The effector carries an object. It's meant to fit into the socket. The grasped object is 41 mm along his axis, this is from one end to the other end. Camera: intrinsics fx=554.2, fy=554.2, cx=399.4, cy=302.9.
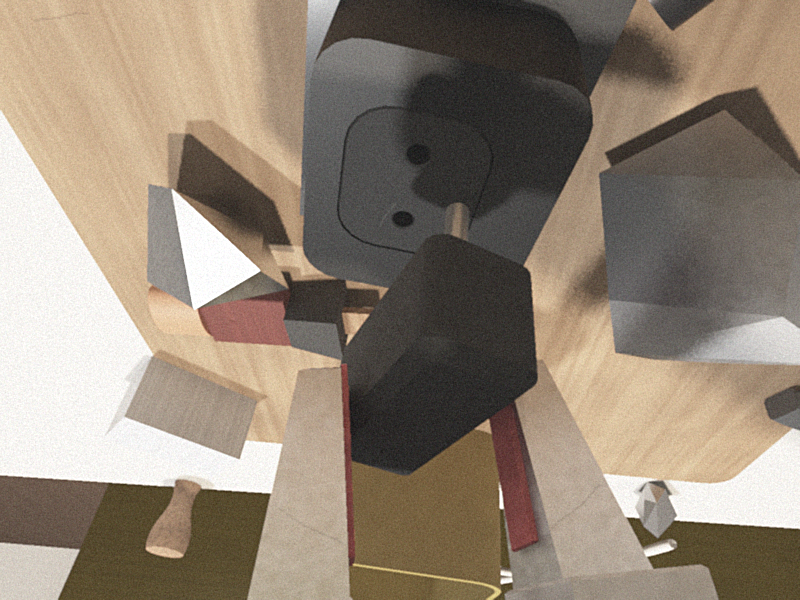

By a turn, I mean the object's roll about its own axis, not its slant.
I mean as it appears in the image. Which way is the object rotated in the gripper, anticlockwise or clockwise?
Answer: clockwise
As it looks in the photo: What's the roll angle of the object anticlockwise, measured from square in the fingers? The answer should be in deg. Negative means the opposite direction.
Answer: -21.1
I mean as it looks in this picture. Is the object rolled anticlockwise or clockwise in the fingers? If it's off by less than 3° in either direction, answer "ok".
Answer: clockwise
